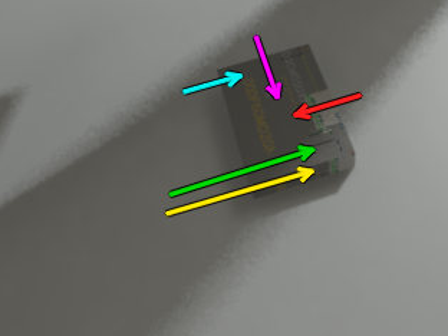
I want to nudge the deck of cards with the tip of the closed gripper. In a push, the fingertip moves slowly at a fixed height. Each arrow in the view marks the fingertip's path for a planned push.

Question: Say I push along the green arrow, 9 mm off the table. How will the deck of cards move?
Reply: It slides, and turns counterclockwise by about 40° (seen from above).
